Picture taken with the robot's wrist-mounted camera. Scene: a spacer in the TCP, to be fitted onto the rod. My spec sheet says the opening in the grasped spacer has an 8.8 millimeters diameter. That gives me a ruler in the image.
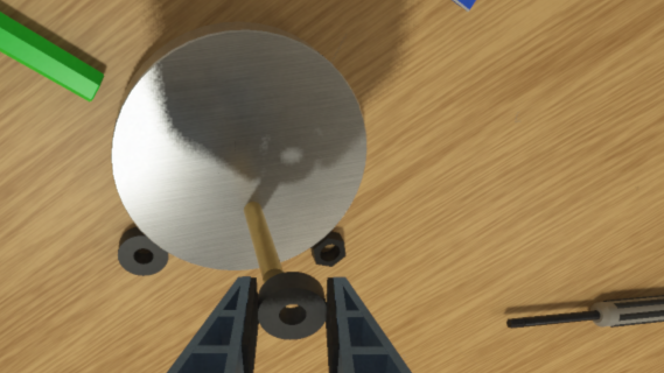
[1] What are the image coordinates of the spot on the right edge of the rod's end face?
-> (284,274)
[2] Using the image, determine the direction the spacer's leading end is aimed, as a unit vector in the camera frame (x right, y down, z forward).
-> [-0.06, -0.59, 0.81]
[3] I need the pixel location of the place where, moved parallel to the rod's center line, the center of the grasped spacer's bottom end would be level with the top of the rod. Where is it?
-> (283,274)
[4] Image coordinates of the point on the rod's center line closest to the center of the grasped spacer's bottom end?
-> (281,301)
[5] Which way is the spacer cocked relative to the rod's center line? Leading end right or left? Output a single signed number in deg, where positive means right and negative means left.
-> 9
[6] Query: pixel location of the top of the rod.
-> (273,277)
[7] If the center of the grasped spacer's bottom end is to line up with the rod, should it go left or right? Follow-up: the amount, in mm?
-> 3.5 mm left
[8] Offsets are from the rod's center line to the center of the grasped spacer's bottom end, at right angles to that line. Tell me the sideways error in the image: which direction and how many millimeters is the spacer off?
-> Right, 3.5 mm
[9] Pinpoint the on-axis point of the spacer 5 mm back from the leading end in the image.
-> (292,307)
